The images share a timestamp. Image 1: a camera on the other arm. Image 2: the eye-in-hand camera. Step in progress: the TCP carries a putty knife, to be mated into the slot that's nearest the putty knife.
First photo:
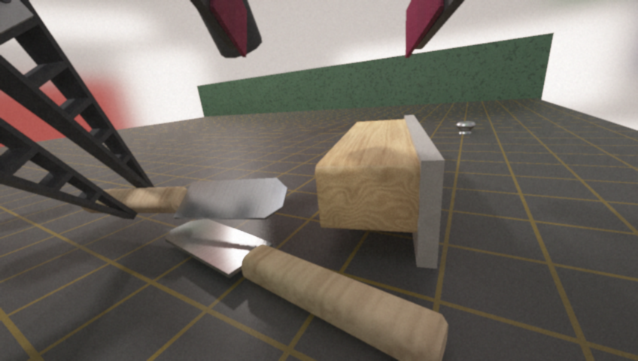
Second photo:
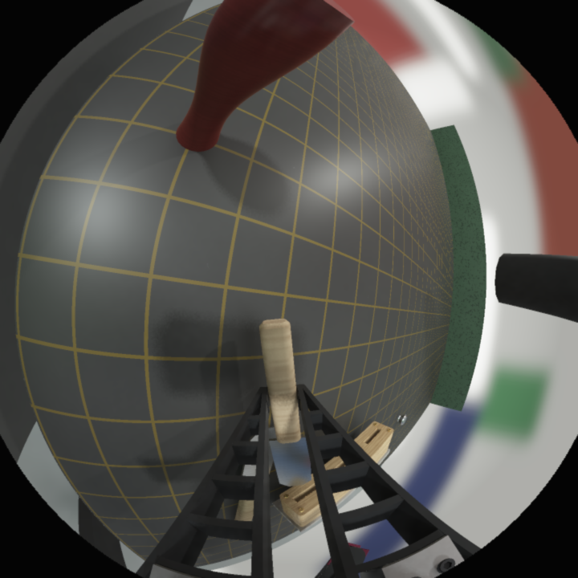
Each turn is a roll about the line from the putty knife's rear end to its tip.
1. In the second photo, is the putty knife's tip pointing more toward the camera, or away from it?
Away
